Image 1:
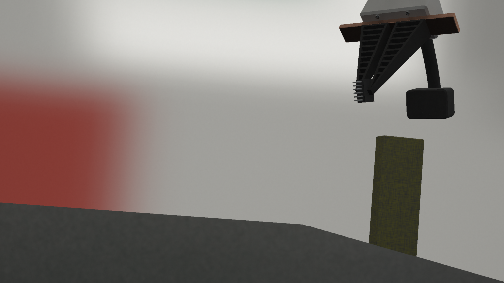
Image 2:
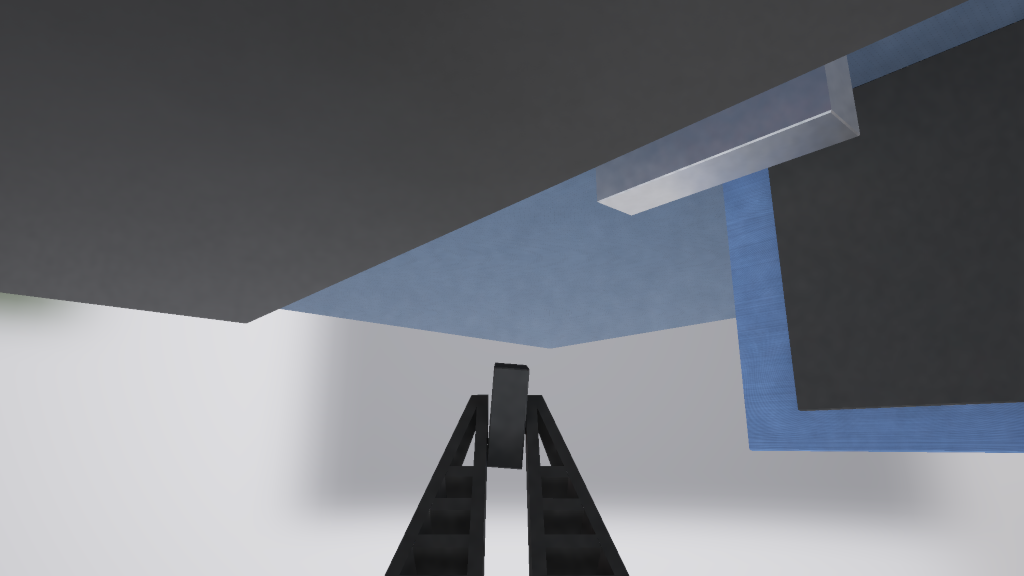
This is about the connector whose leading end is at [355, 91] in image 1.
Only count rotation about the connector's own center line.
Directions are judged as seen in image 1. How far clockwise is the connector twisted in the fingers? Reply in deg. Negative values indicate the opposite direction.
-4
